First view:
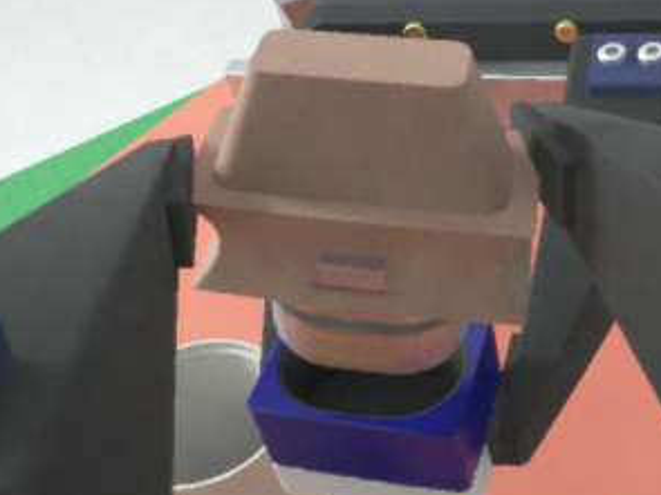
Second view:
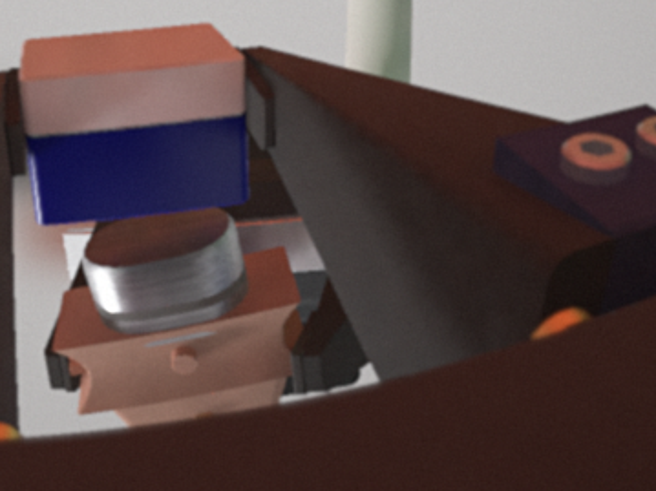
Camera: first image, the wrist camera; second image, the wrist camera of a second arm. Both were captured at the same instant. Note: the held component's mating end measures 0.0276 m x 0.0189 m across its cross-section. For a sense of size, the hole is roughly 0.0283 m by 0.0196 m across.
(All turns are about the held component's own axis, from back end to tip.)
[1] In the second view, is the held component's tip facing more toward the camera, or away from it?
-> toward
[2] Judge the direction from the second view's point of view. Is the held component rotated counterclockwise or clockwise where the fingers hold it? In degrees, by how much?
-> 18 deg counterclockwise
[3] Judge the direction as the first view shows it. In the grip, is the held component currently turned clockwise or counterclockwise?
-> clockwise
